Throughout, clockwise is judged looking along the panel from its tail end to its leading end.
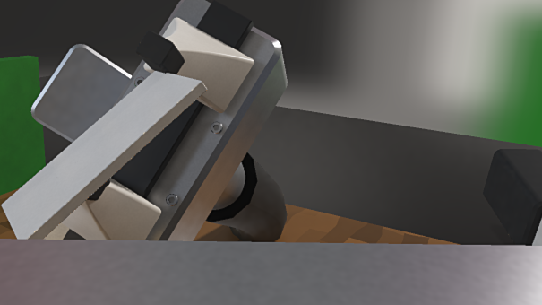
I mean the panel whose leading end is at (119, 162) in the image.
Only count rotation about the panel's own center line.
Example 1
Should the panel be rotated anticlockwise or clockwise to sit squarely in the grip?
clockwise
